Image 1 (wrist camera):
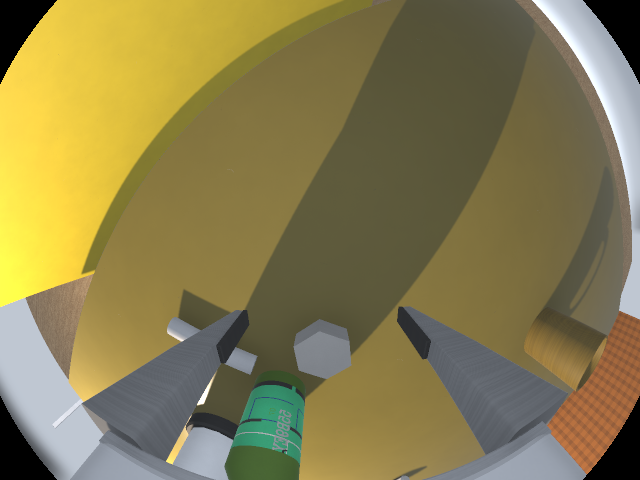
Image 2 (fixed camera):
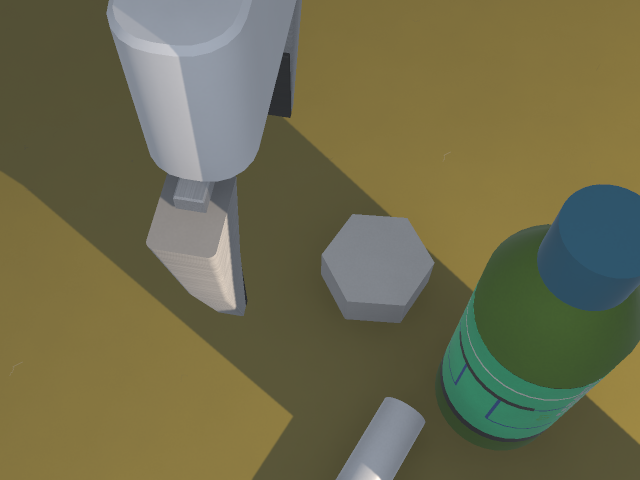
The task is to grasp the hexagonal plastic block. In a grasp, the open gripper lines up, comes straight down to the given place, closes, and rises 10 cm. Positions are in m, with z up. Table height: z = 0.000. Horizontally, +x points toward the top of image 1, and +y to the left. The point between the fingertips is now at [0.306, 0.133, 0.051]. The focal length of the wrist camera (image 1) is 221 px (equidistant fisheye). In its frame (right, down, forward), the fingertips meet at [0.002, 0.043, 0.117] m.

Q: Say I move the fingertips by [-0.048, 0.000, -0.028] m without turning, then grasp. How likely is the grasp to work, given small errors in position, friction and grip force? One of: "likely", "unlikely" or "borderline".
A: unlikely

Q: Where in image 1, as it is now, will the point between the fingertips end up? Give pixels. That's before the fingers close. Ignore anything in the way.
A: [322, 356]

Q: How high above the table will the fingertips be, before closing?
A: 0.024 m

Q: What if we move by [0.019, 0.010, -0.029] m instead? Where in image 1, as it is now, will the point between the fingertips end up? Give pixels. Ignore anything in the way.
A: [306, 271]

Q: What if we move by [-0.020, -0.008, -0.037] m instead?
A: [332, 319]
